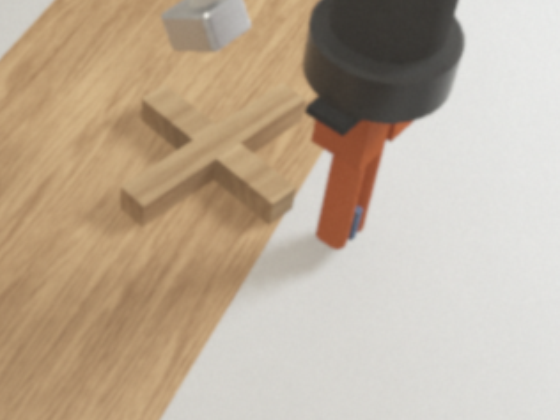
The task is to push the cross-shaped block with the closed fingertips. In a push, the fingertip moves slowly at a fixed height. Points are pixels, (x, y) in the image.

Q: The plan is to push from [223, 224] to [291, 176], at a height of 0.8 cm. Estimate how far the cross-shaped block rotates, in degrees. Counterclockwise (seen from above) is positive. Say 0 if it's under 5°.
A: 37
